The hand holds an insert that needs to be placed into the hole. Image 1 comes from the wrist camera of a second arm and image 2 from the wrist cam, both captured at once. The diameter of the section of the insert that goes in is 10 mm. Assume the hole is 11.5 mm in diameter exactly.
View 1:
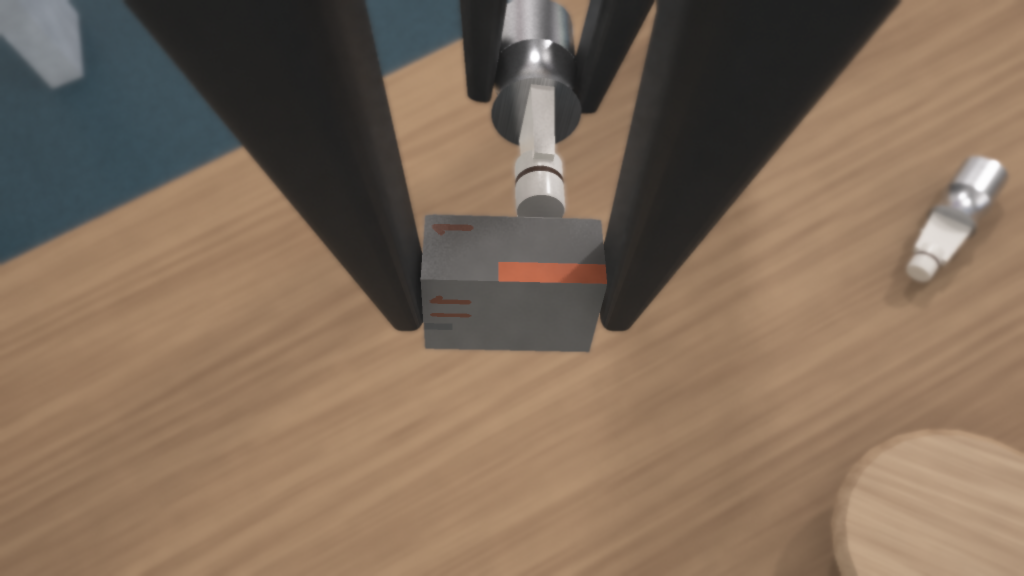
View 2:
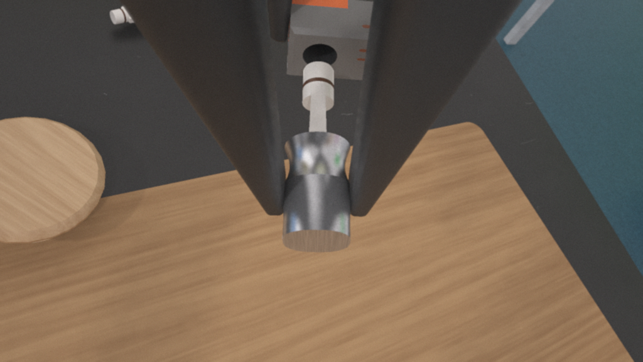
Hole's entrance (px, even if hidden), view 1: [538, 248]
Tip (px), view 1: [540, 211]
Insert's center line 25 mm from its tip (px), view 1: [536, 127]
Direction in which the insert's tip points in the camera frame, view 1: [0.01, 0.79, -0.61]
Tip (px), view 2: [318, 70]
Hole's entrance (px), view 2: [319, 56]
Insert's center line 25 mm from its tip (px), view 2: [317, 136]
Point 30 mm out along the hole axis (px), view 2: [319, 129]
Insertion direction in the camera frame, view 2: [0.00, -0.88, 0.47]
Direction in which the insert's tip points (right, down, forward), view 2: [0.01, -0.90, 0.43]
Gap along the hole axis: 8 mm
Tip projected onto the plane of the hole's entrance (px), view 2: [318, 52]
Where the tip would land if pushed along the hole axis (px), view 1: [541, 242]

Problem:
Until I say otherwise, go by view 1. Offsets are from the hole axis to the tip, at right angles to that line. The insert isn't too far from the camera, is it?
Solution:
No, it isn't.

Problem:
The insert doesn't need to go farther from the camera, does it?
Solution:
Yes, it does.

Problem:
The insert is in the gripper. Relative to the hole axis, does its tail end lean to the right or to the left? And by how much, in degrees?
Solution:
0°

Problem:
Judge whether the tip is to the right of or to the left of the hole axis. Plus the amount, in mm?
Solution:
Right, 1 mm

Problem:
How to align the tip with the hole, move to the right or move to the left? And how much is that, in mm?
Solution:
Left, 1 mm

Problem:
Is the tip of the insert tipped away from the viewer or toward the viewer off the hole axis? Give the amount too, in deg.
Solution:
Toward, 3°

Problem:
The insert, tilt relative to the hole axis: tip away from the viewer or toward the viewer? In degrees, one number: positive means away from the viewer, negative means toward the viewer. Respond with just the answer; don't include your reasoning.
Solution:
-3

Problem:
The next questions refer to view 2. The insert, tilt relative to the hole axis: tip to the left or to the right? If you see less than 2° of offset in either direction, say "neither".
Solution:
neither
